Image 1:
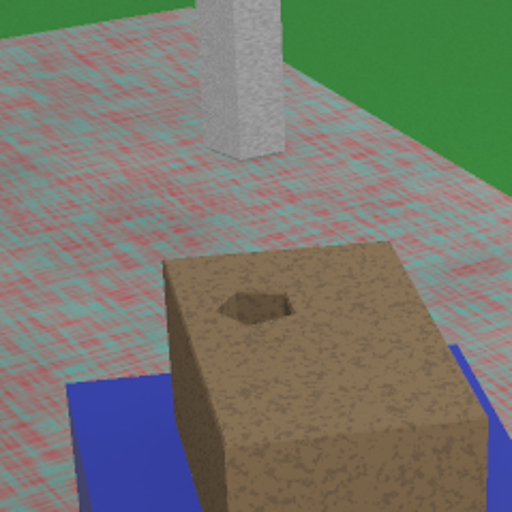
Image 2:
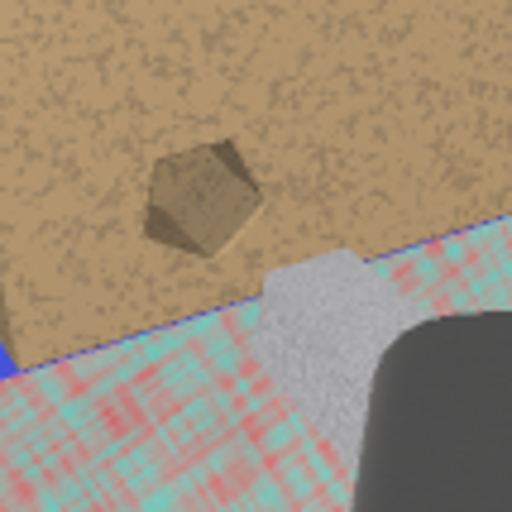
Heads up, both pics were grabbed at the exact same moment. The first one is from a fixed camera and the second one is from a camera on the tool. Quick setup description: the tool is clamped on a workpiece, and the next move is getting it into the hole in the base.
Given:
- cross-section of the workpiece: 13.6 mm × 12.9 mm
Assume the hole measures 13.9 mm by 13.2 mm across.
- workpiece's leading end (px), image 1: [246, 148]
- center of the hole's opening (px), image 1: [255, 305]
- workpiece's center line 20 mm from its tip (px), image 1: [241, 33]
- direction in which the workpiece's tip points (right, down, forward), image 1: [-0.06, 0.82, 0.57]
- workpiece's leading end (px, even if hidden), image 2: [310, 310]
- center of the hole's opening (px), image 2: [203, 201]
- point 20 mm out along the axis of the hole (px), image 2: [272, 271]
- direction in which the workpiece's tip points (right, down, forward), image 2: [-0.50, -0.27, 0.82]
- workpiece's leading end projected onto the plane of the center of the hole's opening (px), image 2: [204, 202]
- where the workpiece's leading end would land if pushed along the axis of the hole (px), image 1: [254, 305]
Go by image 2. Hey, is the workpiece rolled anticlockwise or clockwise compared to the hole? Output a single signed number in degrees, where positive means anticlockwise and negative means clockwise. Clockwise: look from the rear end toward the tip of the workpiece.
0
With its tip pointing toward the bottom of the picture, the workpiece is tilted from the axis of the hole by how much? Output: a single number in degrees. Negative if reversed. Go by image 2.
0
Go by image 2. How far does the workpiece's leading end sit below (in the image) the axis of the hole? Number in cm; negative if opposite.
0.01
